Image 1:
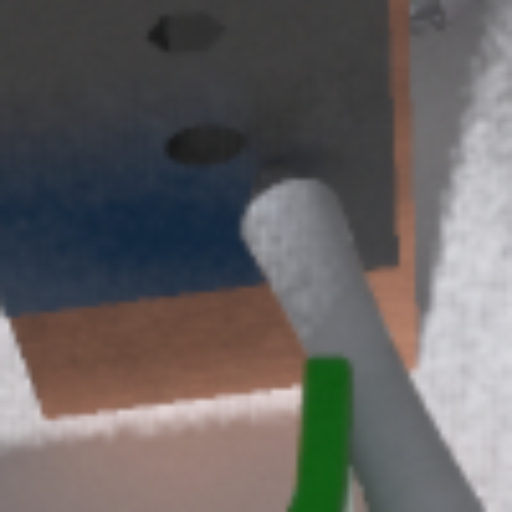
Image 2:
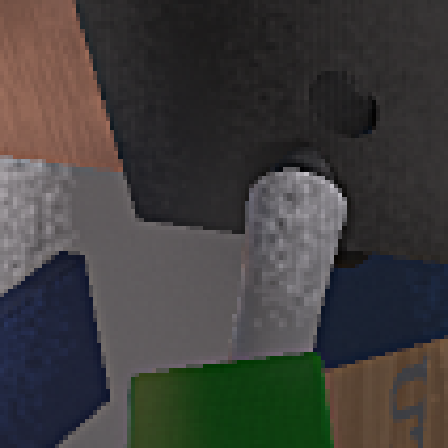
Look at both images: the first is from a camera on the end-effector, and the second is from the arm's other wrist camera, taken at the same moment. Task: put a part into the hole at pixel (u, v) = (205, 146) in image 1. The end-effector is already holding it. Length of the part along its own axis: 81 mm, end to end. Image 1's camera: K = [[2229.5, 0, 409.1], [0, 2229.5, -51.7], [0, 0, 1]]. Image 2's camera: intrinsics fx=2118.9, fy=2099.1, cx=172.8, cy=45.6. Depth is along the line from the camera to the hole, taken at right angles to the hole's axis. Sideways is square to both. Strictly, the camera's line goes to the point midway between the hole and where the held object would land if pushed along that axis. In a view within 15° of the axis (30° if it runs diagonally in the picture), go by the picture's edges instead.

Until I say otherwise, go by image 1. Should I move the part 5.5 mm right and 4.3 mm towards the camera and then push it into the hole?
No. That move goes the wrong way. Tilt the part's rear end 12° left and 18° away from the camera, pivoting on its tip. Shift the part 5.5 mm left and 4.3 mm towards the camera. Then slide it straight in.
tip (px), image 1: x=272, y=175
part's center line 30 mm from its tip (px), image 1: x=380, y=415
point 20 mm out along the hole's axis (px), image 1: x=225, y=355
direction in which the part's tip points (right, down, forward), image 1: [-0.33, -0.55, 0.77]
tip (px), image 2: x=306, y=157
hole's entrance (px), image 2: x=342, y=104
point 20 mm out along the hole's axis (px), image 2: x=233, y=230
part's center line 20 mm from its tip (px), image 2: x=275, y=323
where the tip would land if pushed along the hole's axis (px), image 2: x=312, y=150
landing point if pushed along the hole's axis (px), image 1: x=270, y=163
